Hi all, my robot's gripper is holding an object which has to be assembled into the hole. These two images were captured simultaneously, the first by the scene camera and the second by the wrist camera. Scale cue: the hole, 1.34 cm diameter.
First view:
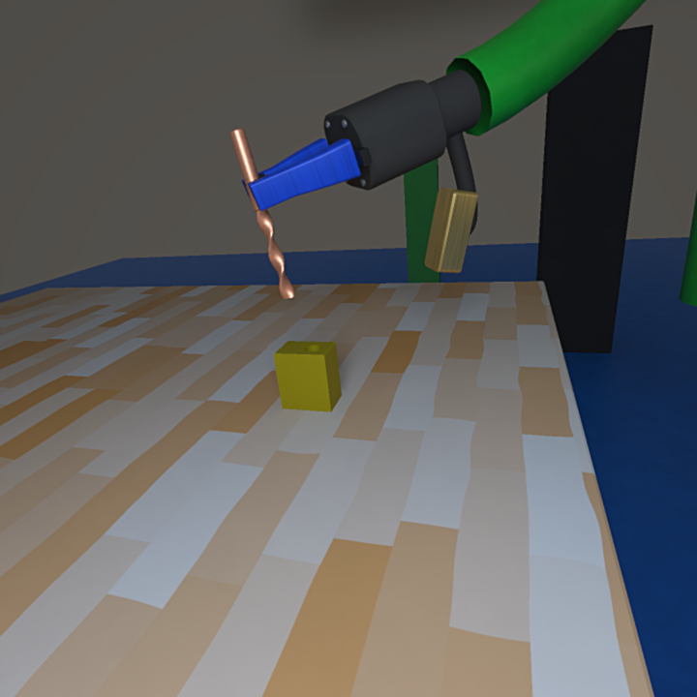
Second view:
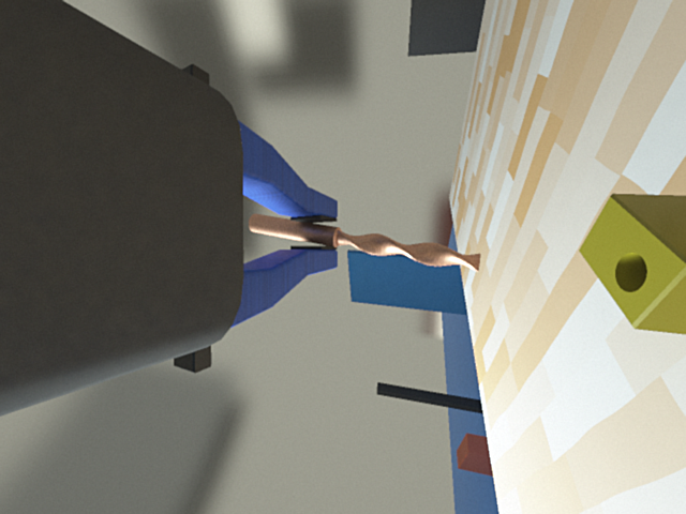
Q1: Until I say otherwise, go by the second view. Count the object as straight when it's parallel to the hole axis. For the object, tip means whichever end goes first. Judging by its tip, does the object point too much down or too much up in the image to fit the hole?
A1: down
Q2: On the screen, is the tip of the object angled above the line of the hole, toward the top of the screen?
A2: No
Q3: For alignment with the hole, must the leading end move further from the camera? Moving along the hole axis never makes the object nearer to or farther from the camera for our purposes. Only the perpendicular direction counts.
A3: No
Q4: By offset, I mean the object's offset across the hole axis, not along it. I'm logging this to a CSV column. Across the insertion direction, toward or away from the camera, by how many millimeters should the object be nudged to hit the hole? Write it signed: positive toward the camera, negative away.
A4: 13.5
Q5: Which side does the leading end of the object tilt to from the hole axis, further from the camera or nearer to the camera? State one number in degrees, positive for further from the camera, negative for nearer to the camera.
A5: -8
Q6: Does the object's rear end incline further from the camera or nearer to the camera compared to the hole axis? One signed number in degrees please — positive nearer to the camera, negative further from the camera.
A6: -8
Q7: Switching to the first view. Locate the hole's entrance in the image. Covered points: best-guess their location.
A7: (313,348)
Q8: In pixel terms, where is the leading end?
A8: (288,297)
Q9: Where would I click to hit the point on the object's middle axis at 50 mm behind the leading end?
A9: (267,230)
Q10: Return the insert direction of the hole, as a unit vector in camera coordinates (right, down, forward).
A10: [0.09, 0.92, 0.38]
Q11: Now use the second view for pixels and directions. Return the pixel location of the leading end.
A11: (479,262)
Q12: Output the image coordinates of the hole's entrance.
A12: (630,272)
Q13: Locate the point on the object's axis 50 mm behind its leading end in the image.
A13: (366,242)
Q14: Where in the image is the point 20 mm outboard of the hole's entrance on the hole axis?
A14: (563,267)
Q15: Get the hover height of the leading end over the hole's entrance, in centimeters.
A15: 4.42 cm
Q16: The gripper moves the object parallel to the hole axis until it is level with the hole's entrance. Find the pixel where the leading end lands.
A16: (601,272)
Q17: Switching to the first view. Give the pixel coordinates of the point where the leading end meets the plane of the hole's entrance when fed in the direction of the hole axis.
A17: (296,352)
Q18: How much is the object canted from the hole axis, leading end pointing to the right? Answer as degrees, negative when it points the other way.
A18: 9
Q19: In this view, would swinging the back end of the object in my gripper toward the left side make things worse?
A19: Yes
